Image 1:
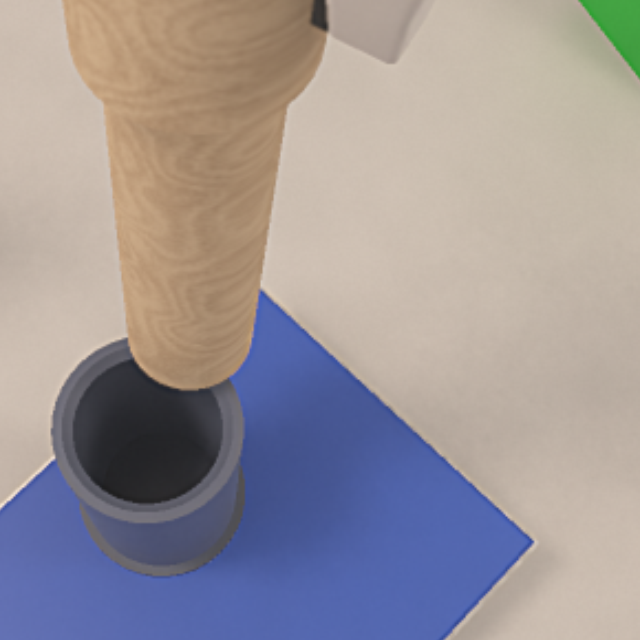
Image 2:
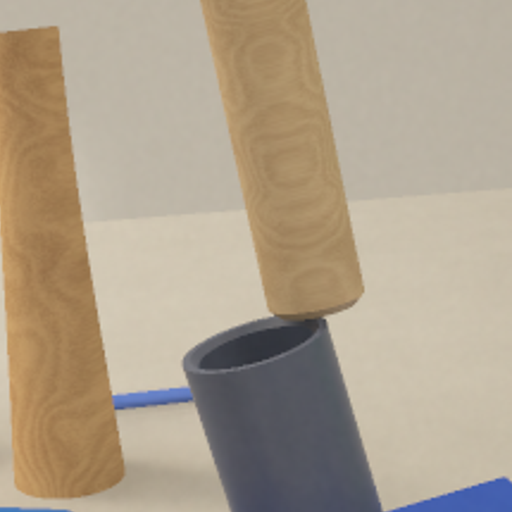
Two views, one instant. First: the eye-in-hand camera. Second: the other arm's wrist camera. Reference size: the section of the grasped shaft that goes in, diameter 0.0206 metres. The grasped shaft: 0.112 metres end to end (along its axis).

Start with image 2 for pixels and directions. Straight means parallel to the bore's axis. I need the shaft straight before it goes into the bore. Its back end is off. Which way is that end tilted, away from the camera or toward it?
Away from the camera.
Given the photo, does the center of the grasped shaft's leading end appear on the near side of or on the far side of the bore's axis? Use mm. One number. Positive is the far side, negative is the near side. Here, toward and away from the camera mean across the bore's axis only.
7.4
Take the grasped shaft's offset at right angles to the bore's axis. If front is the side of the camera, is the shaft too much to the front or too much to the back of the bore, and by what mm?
Too much to the back, 7.4 mm.
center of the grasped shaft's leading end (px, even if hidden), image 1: [189, 336]
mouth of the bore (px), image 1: [147, 426]
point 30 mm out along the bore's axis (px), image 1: [134, 372]
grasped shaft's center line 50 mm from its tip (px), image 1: [193, 170]
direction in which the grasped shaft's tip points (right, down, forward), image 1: [0.02, 0.42, 0.91]
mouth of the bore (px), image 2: [253, 342]
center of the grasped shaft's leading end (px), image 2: [317, 308]
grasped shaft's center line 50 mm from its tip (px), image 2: [269, 78]
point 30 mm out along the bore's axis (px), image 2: [211, 209]
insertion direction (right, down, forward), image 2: [0.33, 0.92, 0.23]
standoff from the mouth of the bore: 0.9 mm
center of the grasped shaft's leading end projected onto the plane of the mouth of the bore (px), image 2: [318, 312]
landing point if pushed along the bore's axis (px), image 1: [189, 338]
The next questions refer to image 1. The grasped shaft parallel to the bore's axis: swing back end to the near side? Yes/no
yes
